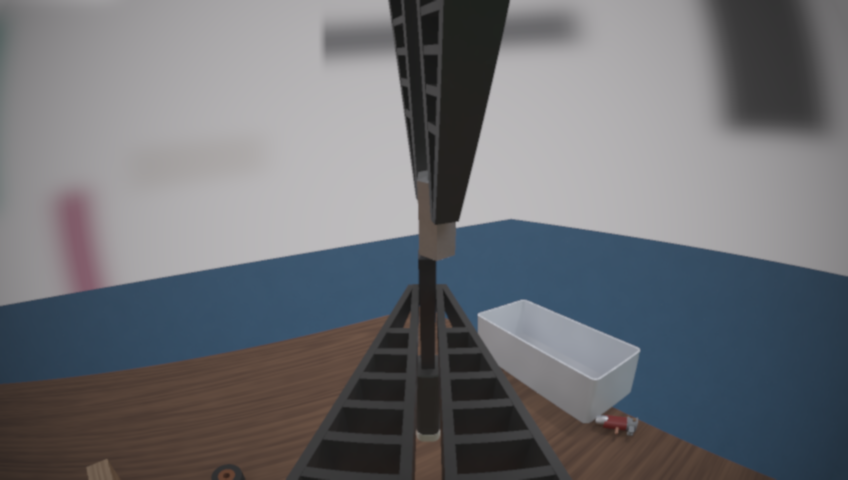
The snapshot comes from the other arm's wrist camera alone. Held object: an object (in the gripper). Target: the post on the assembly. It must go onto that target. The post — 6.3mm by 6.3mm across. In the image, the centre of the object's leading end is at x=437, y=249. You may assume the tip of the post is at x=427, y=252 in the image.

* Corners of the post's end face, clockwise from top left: x=419, y=248, x=434, y=248, x=434, y=256, x=419, y=256
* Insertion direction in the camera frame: [0.02, 0.85, 0.52]
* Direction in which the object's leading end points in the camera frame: [0.02, 0.85, 0.53]
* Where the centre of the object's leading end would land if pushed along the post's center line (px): x=437, y=252
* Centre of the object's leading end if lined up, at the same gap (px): x=427, y=250
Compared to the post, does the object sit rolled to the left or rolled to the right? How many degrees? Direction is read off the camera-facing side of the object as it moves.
Left, 2.9°
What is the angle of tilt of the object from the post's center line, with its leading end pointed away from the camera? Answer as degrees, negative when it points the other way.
0.7
